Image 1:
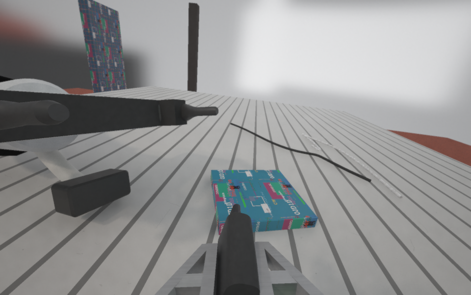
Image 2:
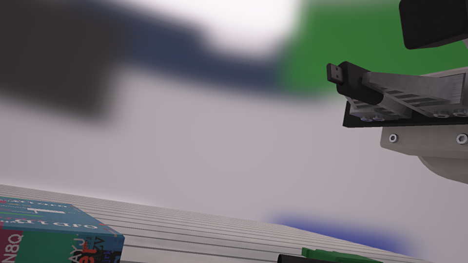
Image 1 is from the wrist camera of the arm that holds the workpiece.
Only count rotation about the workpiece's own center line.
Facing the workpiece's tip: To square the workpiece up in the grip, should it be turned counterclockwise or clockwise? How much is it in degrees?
Clockwise, 19 deg

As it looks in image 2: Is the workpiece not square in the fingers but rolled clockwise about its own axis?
No

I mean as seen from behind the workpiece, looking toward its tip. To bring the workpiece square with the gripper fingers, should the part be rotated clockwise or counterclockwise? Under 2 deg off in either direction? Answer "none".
Counterclockwise

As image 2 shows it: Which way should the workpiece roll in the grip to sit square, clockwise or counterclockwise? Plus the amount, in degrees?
Clockwise, 19 deg
